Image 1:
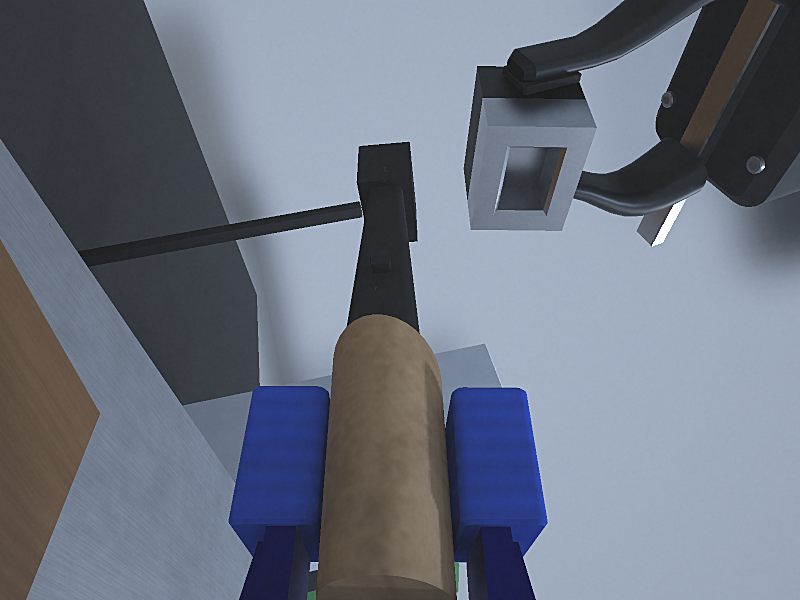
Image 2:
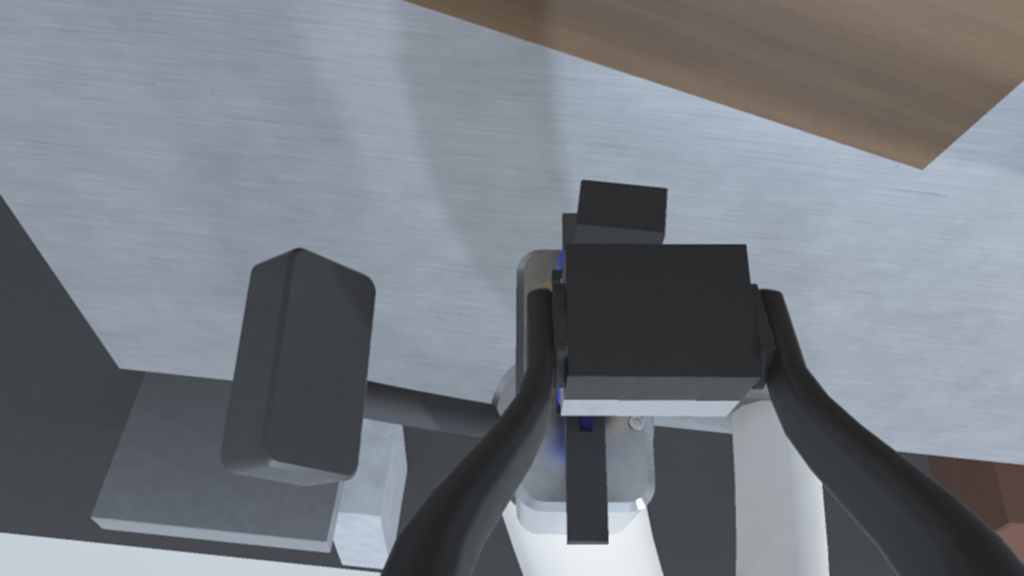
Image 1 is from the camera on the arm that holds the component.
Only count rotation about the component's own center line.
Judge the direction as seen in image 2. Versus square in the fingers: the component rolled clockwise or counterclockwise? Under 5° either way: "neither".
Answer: clockwise
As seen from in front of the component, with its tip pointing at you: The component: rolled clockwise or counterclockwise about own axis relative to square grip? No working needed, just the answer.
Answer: clockwise
